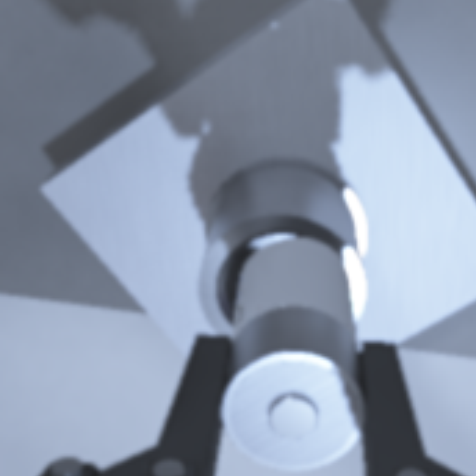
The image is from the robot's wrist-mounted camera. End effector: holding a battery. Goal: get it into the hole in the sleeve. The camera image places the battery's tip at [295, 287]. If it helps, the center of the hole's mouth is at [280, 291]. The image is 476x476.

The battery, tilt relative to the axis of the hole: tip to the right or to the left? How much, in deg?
1° left
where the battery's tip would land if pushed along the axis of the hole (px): [296, 275]
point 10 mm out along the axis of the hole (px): [279, 311]
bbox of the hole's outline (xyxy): [223, 239, 338, 340]

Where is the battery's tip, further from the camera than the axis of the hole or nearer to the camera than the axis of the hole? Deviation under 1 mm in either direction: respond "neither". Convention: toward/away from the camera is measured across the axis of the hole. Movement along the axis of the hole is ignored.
nearer
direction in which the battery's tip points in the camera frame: [0.00, -0.47, 0.89]
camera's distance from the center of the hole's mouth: 20.8 cm
